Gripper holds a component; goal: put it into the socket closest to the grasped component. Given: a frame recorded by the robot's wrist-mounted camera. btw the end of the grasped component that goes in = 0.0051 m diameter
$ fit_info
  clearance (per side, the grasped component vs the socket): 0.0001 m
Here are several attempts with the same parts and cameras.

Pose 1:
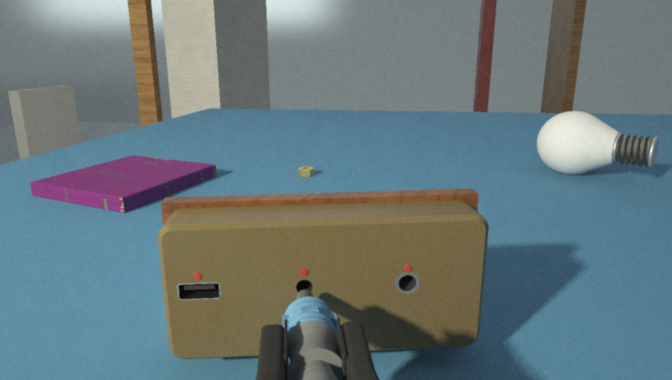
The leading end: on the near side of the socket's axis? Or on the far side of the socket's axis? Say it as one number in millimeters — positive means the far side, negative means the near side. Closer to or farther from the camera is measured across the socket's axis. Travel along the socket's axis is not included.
0.0
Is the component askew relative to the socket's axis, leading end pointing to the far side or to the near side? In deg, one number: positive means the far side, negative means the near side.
3
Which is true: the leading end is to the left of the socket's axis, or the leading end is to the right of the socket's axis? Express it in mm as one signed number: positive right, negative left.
0.0
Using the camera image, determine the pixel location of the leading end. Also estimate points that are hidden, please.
(304, 296)

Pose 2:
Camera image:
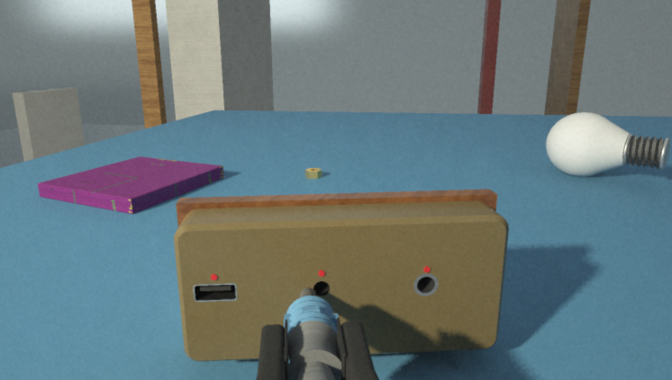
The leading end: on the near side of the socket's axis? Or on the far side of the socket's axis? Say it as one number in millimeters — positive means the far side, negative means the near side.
-0.5
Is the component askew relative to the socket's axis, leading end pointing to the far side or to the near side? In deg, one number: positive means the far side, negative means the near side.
1
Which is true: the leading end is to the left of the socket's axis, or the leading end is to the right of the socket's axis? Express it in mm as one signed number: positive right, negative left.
-4.4
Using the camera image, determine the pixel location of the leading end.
(307, 294)

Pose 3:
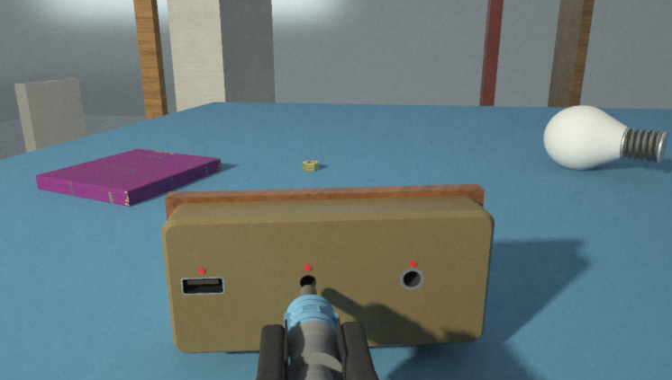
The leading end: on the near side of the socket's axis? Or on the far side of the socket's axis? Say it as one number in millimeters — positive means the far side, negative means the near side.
0.0
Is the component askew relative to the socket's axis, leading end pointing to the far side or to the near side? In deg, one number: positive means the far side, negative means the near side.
0
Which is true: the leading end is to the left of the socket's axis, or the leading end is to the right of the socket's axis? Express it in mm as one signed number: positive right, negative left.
-0.1
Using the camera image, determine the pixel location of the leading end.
(308, 291)

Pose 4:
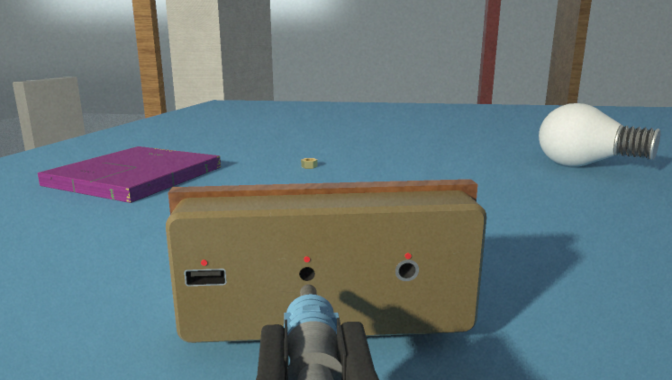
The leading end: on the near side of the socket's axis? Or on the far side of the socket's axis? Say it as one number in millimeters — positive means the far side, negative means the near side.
-0.1
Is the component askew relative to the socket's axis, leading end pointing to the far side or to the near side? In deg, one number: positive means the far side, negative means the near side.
0
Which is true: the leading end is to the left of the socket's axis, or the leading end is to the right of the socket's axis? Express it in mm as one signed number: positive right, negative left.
0.0
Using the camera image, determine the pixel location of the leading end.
(308, 291)
